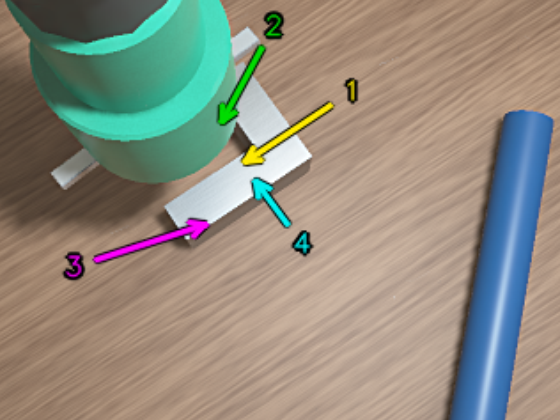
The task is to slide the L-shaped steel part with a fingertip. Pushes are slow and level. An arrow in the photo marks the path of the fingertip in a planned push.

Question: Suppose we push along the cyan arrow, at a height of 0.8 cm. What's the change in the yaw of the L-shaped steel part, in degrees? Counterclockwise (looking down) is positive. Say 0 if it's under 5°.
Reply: 0
